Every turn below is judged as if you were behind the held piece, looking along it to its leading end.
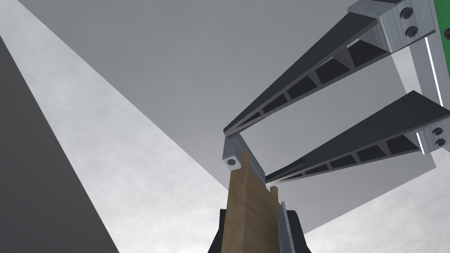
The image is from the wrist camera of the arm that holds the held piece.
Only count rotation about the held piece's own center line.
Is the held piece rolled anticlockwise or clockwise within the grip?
Anticlockwise
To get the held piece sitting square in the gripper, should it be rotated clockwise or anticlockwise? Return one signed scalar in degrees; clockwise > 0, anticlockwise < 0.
31
